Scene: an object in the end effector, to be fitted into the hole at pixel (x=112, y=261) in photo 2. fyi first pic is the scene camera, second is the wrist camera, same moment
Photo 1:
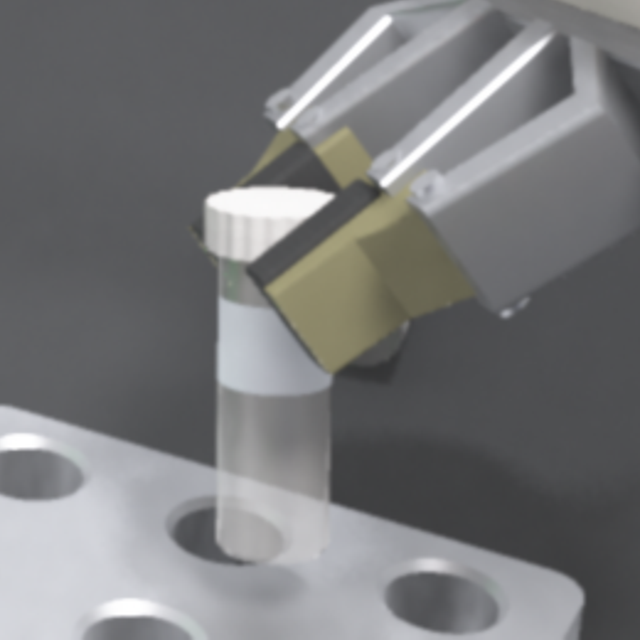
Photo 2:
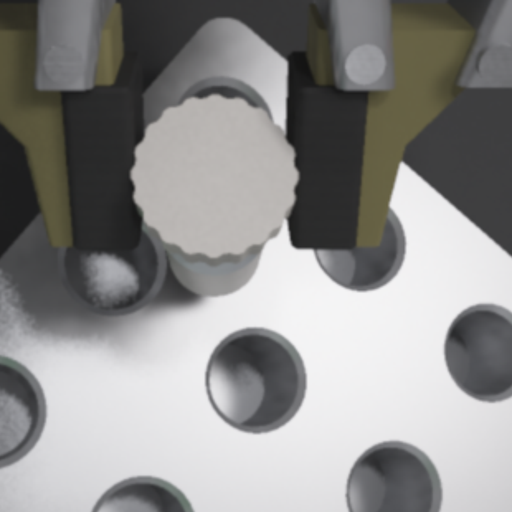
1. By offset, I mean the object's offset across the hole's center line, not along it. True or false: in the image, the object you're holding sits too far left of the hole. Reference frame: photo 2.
False
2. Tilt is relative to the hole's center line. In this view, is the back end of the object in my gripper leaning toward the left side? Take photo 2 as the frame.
Yes
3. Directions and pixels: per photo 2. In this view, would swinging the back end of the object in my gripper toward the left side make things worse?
Yes
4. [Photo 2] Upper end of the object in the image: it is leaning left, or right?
left
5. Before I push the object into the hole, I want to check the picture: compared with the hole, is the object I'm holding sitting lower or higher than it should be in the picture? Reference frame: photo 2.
higher
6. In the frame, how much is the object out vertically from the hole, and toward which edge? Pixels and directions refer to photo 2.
1.1 mm, toward the top edge
